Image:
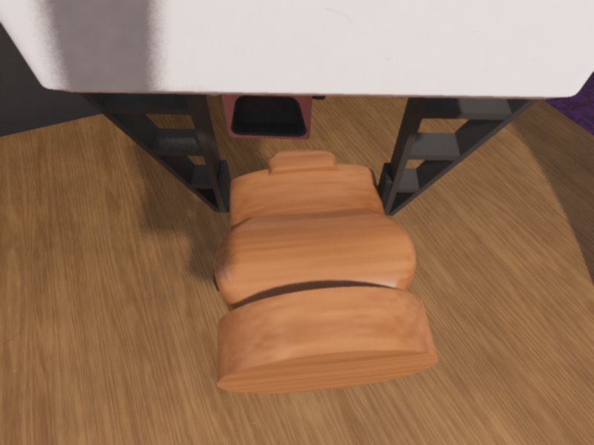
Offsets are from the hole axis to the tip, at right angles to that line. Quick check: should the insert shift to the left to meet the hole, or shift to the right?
It should shift to the left.

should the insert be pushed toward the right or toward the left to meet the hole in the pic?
toward the left

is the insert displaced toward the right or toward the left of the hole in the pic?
toward the right

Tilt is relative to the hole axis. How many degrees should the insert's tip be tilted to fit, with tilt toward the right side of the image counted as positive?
7°

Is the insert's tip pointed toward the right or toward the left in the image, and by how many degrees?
Toward the left, 7°

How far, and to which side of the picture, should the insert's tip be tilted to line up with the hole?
7° to the right

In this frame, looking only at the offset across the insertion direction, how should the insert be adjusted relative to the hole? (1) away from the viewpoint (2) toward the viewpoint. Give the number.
1

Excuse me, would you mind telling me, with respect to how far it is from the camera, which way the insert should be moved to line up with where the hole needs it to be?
Farther from the camera
